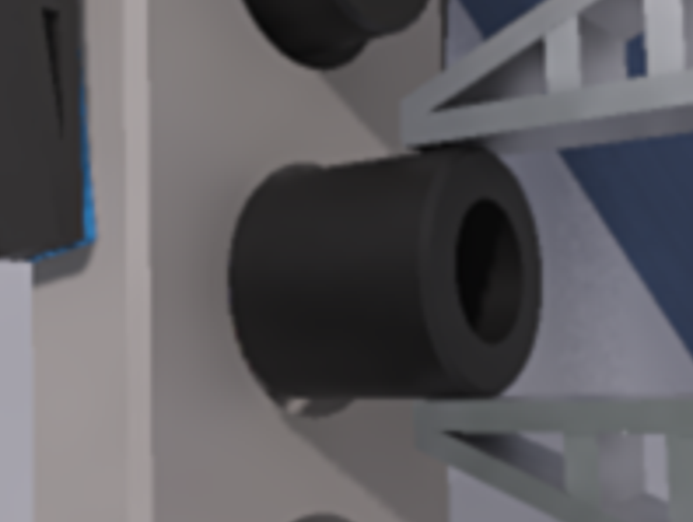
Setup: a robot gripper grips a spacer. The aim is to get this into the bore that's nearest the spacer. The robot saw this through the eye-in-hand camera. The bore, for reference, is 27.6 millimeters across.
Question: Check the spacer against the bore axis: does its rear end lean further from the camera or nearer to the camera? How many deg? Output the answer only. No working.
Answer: 5° further
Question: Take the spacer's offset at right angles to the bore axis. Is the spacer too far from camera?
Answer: No
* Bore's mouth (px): [314, 289]
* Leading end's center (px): [297, 285]
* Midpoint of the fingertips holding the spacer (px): [436, 276]
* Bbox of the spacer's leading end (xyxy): [228, 172, 357, 397]
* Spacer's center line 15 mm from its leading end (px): [432, 275]
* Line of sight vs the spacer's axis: 56°
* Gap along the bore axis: 3.0 mm
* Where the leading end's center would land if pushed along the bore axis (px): [274, 287]
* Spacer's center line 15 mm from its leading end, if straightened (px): [424, 275]
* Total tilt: 5°
